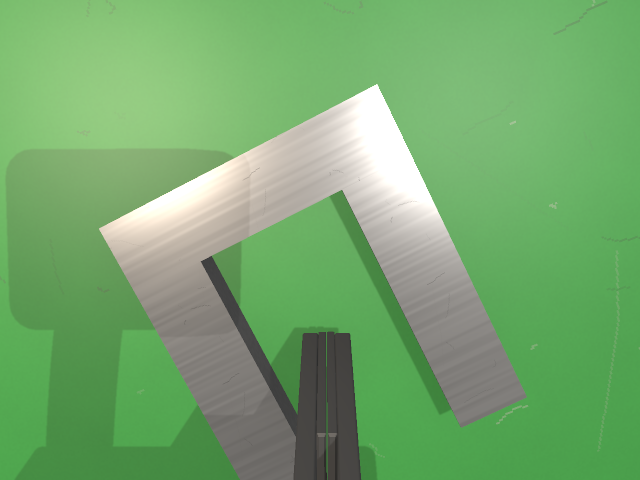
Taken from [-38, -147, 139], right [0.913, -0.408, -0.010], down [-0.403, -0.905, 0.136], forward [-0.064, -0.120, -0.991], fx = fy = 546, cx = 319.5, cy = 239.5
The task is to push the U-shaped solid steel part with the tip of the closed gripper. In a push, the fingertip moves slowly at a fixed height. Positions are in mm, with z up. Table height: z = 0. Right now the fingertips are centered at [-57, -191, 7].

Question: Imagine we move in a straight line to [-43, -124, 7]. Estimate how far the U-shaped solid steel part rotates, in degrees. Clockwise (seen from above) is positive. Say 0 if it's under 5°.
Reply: 0

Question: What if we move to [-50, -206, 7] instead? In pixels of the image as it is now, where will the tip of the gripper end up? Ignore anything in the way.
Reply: [376, 399]
